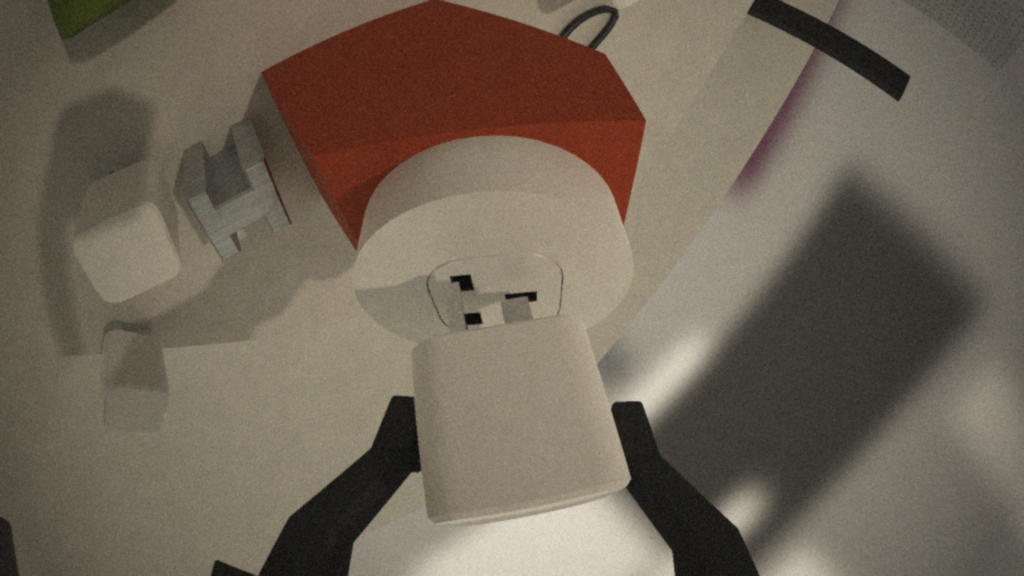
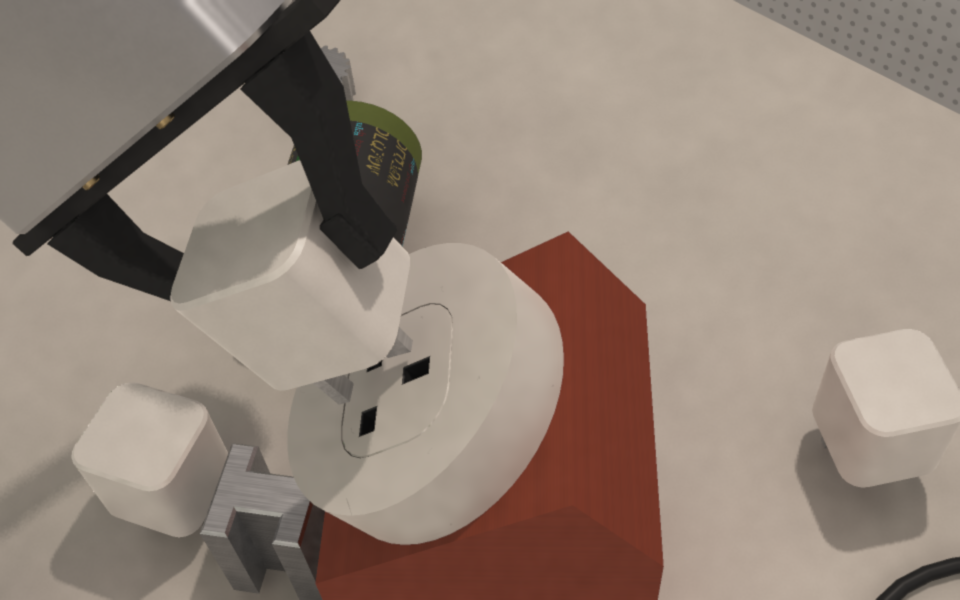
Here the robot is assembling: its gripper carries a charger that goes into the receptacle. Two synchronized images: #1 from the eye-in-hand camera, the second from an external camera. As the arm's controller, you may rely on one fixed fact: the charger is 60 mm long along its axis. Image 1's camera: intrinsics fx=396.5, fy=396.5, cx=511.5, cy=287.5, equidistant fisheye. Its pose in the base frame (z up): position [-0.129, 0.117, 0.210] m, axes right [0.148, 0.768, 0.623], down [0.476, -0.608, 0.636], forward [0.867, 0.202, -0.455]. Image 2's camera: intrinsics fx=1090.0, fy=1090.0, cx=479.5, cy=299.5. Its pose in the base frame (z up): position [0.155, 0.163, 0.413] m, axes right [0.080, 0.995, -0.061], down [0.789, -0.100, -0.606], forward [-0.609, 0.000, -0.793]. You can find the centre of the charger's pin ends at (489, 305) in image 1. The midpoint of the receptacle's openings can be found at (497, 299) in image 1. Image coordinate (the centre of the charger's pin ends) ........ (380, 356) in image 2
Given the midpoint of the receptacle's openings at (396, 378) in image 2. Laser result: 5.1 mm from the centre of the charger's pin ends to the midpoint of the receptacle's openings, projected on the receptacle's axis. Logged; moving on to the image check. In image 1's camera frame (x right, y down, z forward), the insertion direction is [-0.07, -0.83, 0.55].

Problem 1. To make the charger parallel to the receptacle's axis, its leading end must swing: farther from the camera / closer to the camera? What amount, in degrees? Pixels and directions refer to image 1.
closer, 3°
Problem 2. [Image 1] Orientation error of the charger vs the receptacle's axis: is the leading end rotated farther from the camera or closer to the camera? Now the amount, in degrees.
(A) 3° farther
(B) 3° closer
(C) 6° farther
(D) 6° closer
A
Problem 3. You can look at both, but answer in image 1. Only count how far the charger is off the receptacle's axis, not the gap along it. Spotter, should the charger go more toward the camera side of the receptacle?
No
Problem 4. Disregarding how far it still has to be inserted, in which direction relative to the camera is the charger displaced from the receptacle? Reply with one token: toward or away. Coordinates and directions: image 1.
toward
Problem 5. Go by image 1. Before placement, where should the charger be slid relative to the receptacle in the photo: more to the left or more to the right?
It should be slid more to the right.
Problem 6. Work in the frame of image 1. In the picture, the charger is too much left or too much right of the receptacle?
Too much left
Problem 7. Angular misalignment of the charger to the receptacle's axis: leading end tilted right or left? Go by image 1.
left
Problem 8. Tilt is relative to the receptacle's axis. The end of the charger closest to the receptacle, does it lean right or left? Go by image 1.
It leans left.
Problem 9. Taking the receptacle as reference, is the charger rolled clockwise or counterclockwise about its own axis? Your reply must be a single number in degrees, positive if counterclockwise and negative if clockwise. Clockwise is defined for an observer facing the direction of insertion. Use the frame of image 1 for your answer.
-3
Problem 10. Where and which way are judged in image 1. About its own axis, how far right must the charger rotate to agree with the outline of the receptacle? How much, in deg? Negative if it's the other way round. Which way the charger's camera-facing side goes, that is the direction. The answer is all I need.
-3
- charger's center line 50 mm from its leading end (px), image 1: (522, 473)
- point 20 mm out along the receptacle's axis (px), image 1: (501, 358)
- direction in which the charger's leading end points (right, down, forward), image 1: [-0.19, -0.80, 0.58]
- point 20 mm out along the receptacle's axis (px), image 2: (348, 345)
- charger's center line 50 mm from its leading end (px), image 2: (269, 253)
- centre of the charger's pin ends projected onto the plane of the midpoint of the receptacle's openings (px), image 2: (392, 364)
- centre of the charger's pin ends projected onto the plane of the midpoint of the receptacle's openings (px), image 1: (488, 290)
